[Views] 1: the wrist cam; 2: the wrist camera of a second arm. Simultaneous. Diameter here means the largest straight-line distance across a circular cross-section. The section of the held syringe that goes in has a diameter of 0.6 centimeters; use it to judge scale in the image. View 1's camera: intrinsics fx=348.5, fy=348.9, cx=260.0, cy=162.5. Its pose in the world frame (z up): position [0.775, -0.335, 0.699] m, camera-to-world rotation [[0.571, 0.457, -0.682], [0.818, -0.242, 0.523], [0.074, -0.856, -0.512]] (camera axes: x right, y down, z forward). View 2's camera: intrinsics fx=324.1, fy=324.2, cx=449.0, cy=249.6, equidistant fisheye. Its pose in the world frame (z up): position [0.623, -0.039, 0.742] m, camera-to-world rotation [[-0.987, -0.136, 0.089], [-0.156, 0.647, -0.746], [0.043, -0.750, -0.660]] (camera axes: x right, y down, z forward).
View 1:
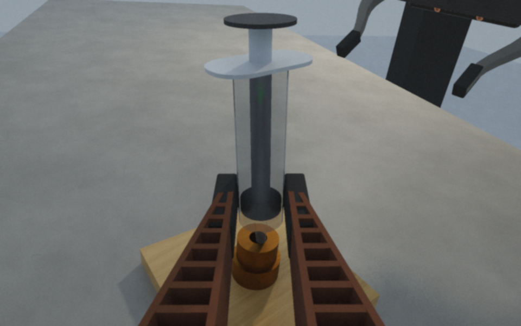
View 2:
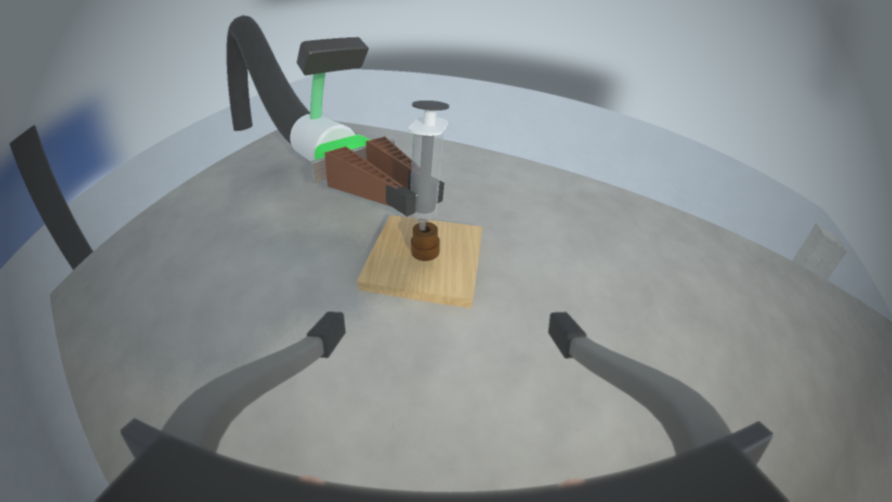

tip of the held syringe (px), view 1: (260,240)
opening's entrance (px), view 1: (258,237)
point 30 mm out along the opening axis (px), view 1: (262,189)
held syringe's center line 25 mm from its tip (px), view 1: (260,200)
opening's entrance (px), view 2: (425,229)
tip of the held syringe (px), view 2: (422,228)
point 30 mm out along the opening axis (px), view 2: (425,199)
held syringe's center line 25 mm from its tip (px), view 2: (423,203)
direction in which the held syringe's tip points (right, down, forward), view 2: [-0.10, 0.78, 0.61]
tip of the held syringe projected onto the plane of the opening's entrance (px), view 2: (422,228)
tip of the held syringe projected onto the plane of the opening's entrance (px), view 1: (260,240)

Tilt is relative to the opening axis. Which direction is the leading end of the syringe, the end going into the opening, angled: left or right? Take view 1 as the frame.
right

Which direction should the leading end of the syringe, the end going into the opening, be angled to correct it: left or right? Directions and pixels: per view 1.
left

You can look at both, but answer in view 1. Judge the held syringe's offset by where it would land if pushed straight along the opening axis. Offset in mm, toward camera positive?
2.2 mm

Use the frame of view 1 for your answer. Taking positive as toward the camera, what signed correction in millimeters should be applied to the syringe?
-2.2 mm
